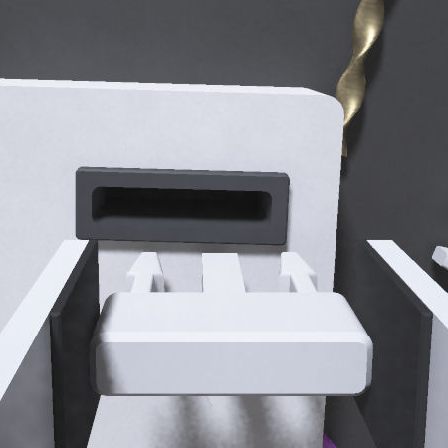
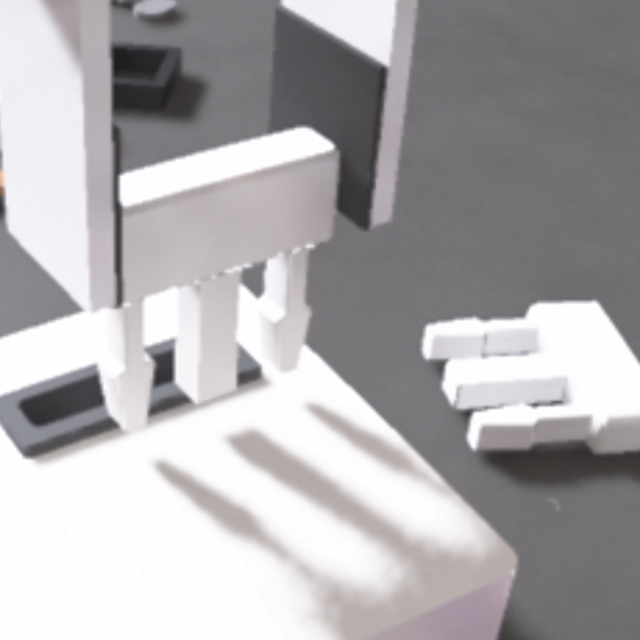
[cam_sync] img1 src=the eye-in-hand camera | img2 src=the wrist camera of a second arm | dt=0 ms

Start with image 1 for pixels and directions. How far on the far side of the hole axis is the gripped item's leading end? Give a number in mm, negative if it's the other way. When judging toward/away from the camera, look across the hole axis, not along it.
11.0

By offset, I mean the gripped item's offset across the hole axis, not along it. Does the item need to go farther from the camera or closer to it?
Closer to the camera, by 11.0 mm.

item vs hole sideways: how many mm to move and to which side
6.7 mm, left

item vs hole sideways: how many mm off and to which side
6.7 mm, right

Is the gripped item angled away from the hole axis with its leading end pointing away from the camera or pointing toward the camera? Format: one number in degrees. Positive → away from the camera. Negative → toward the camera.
0

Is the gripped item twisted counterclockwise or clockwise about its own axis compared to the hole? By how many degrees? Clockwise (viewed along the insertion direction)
2 degrees counterclockwise

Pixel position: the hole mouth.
(181, 208)

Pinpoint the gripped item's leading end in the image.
(219, 267)

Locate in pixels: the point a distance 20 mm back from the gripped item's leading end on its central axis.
(224, 311)

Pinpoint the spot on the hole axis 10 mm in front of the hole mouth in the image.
(180, 222)

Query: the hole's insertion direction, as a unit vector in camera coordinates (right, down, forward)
[0.00, -0.15, 0.99]

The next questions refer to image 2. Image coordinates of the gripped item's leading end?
(205, 388)

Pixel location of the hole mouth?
(127, 380)

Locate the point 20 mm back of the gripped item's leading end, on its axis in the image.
(208, 274)

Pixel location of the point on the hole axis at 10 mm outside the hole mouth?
(126, 326)

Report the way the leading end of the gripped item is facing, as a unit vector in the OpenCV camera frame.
[-0.03, 0.65, 0.76]

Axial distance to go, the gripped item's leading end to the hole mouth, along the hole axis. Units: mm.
2.8 mm

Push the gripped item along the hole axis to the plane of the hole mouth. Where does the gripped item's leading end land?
(205, 403)

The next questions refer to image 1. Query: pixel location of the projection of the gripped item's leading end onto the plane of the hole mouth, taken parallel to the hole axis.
(218, 262)

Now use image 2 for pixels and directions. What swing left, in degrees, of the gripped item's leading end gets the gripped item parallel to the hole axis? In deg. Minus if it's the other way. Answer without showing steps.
0
